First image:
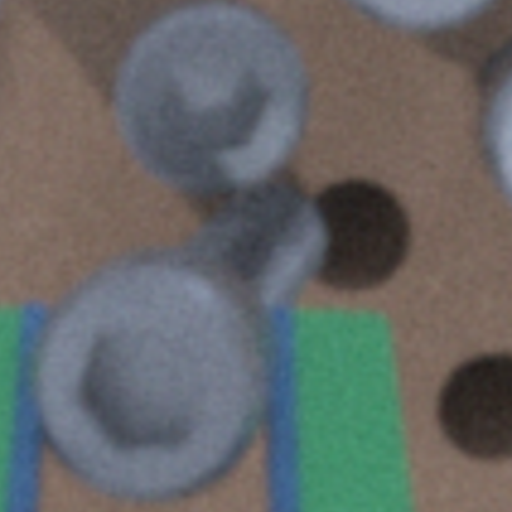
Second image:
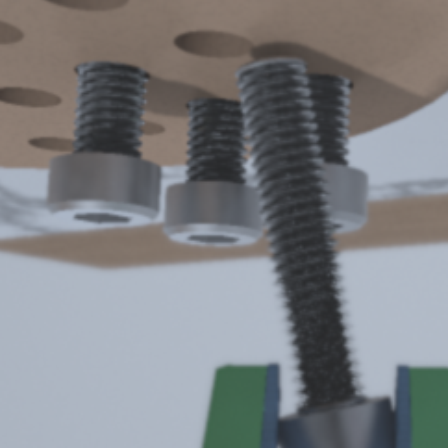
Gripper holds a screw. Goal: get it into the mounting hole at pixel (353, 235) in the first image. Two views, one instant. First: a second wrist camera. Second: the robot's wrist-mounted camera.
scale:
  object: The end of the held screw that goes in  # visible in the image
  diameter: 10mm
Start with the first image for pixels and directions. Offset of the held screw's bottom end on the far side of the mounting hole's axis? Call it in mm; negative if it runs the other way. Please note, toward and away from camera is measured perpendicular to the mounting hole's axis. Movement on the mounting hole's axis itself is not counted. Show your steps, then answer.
The first image: tip at (273, 236), mounting hole at (353, 235)
The second image: tip at (270, 66), mounting hole at (214, 44)
Let g be the gap along the axis, d the offset away from the first image's camera, and s the offset to the right in the first image
s ≈ -7.1 mm
In the first image it looks -2.3 mm out along the axis: 0.27 g + 0.96 d + 0.07 s = -2.3
In the second image it looks 2.3 mm out along the axis: 0.94 g - 0.3 d + 0.14 s = 2.3
Solving: g = 2.7 mm, d = -2.6 mm
=> -2.6
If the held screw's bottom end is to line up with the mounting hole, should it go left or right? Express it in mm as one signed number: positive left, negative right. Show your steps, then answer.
Tip at (273, 236), mounting hole at (353, 235)
Gap along the axis ≈ 2.6 mm
Pushed straight in, it lands at (271, 229)
Its miss has a component of 77.8 px left
Scale that way ≈ 10.97 px/mm
Offset = 77.8 / 10.97 = 7.1 mm
=> -7.1
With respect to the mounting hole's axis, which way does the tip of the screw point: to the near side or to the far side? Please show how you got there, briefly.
Tip at (273, 236)
50 mm back along its center line: (154, 373)
If it were straight, that would be at (310, 432)
The difference has a component of 92.5 px to the near side
At about 14.7 px/mm, that's 92.5 / 14.7 = 6.3 mm
Its back end leans asin(6.3 / 50) = 7° that way, so its tip points to the far side
=> Far side
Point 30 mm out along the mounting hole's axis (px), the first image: (388, 335)
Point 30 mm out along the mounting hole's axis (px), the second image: (203, 266)
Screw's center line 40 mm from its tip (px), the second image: (324, 360)
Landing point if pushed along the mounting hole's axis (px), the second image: (270, 47)
